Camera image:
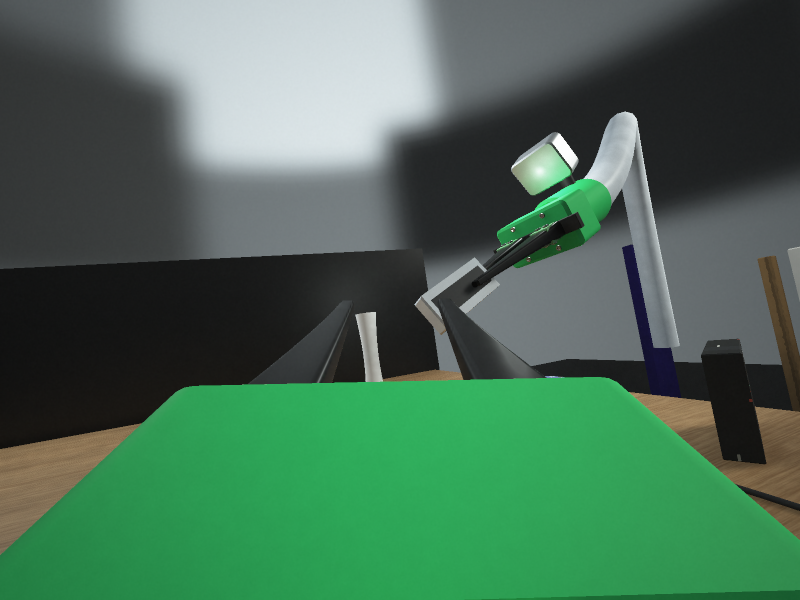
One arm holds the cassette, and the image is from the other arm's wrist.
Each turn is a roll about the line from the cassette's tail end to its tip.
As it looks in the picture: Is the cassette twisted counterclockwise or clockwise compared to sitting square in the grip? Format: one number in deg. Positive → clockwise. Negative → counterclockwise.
-18

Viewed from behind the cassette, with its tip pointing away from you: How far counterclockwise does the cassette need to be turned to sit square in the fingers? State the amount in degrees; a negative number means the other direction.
18

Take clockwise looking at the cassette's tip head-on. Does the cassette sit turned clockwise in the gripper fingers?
No
